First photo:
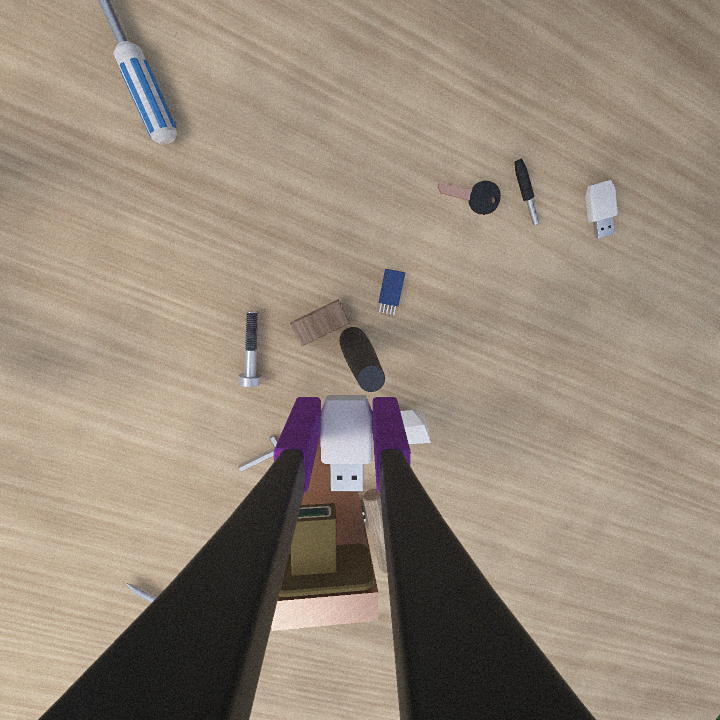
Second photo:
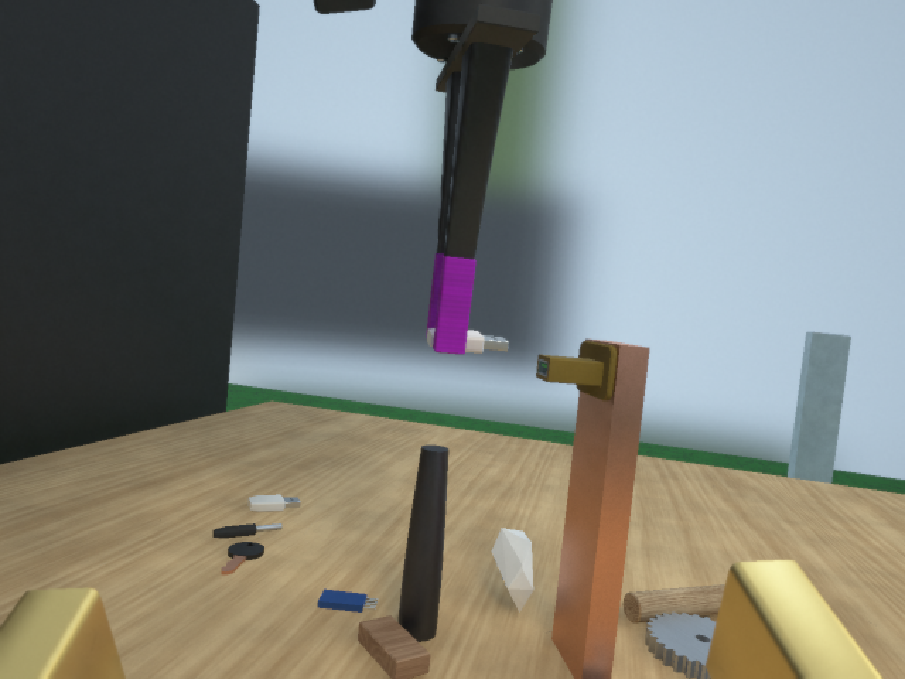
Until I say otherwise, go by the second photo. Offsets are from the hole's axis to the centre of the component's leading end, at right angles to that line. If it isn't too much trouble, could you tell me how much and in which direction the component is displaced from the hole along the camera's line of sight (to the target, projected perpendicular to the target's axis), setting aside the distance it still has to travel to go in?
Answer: 12.4 mm away from the camera

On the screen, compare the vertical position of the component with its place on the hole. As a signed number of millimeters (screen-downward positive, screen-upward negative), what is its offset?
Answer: -9.2 mm

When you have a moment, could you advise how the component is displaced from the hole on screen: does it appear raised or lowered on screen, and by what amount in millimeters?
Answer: Raised, 9.2 mm
